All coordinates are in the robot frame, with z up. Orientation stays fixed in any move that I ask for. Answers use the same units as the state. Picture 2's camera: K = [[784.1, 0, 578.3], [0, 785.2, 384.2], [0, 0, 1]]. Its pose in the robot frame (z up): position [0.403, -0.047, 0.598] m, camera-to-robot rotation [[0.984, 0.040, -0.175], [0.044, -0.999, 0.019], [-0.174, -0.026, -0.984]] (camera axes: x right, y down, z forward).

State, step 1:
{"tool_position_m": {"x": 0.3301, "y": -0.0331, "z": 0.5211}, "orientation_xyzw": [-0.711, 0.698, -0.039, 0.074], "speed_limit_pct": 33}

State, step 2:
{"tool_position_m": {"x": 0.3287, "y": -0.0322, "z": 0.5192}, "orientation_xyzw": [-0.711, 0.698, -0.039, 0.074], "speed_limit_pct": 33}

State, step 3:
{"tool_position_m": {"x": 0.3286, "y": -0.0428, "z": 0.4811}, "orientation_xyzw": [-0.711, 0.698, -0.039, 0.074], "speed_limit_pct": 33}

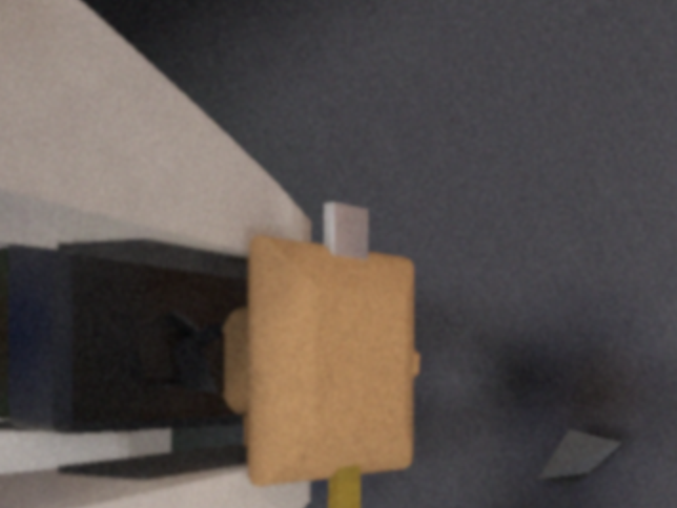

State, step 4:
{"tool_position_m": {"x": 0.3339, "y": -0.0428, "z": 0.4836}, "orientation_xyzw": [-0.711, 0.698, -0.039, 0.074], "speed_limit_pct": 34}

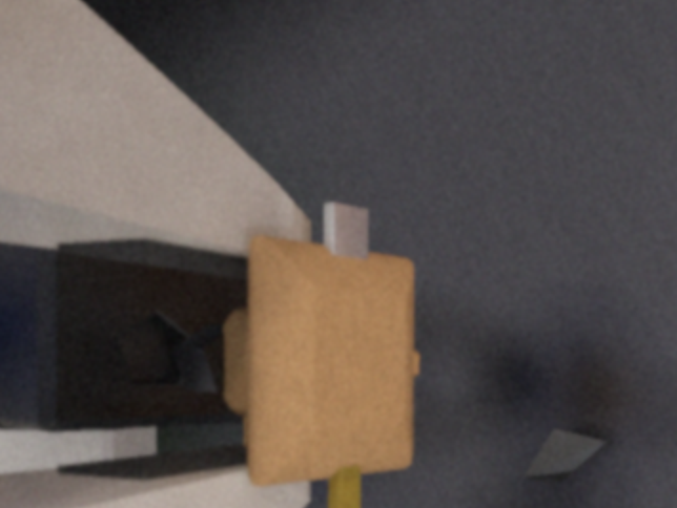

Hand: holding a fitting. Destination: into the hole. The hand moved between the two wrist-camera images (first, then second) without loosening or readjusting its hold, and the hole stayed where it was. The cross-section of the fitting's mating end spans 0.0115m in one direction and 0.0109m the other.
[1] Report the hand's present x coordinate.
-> 0.3339 m
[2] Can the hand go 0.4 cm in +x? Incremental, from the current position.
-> {"x": 0.0040, "y": 0.0000, "z": 0.0000}
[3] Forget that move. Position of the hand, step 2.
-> {"x": 0.3287, "y": -0.0322, "z": 0.5192}
